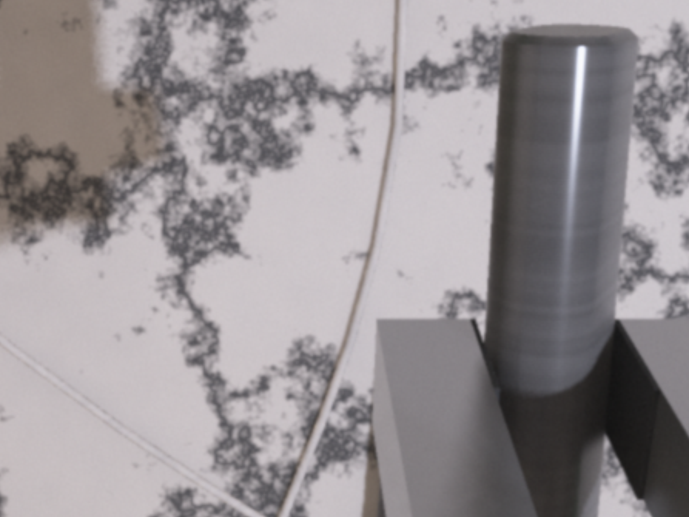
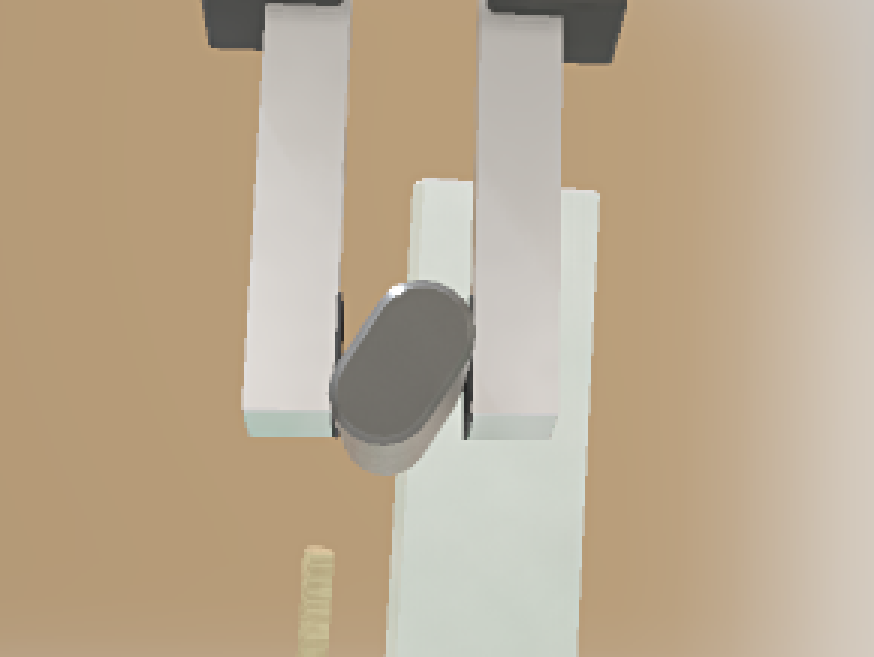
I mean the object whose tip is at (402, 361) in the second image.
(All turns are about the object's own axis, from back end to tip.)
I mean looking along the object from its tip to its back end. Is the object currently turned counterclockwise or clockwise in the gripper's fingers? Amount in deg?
32° clockwise
